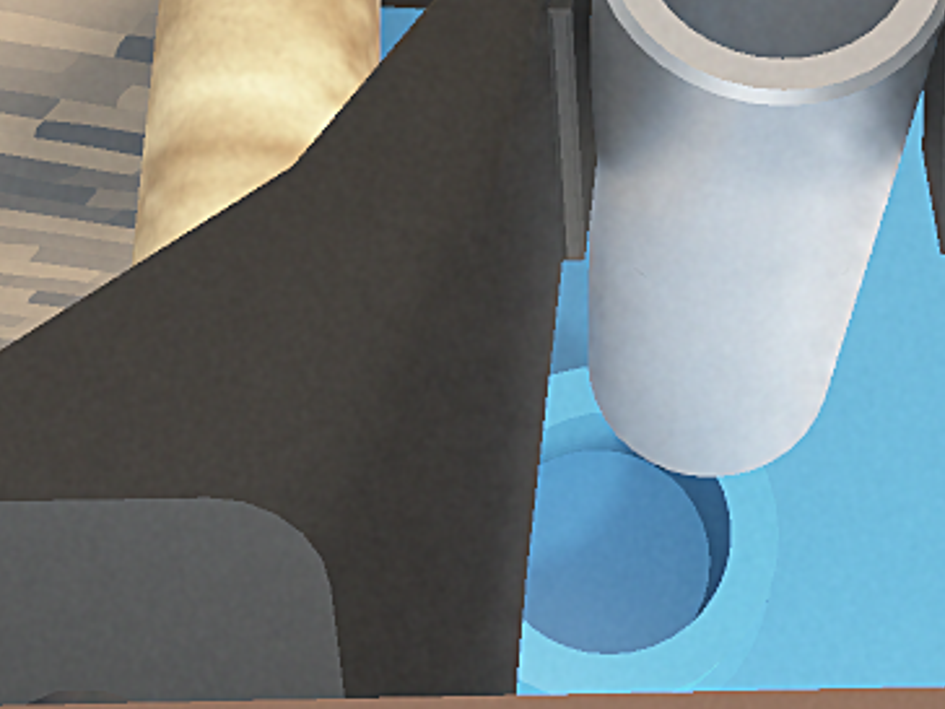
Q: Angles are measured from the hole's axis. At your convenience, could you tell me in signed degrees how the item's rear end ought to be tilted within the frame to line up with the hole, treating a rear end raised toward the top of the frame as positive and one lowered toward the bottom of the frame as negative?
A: -5.8°

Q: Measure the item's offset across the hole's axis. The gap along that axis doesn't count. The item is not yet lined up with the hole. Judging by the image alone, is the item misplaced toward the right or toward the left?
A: Toward the right

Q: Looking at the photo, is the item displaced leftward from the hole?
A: No

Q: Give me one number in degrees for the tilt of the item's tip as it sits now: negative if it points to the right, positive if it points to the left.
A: -3.4°

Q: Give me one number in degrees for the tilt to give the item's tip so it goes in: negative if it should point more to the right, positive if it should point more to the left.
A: +3.4°

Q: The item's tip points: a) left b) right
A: b

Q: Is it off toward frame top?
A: Yes

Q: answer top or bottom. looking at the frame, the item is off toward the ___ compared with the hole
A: top
